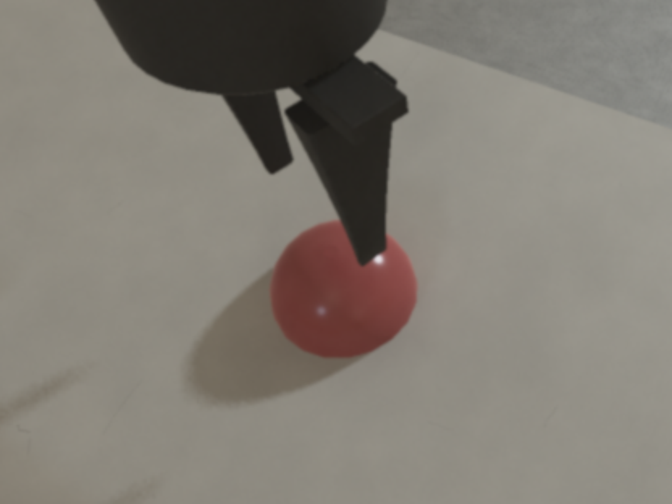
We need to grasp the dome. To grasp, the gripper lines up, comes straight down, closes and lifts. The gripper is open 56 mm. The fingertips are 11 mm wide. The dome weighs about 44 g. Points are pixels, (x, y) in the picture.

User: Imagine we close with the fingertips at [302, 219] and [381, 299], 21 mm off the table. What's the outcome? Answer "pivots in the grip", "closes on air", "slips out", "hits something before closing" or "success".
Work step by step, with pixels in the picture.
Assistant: Way in: clear.
The fingers overlap it by 12 mm from their tips.
They meet a corner or a slope.
That's too steep for friction to hold.
Answer: slips out
